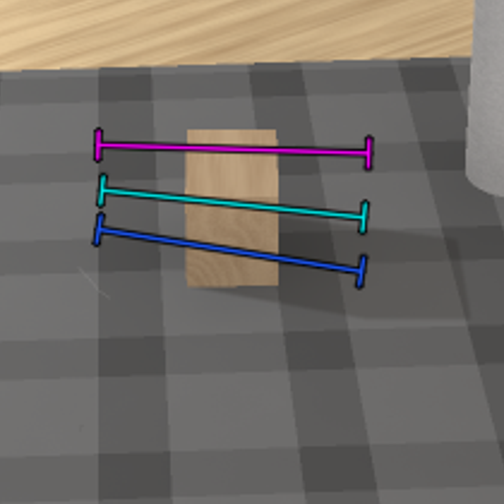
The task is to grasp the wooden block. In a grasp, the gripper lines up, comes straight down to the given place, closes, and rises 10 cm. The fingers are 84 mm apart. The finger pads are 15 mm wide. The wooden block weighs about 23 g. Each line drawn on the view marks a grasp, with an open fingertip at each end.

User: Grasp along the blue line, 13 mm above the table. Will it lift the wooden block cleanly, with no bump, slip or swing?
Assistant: Yes.
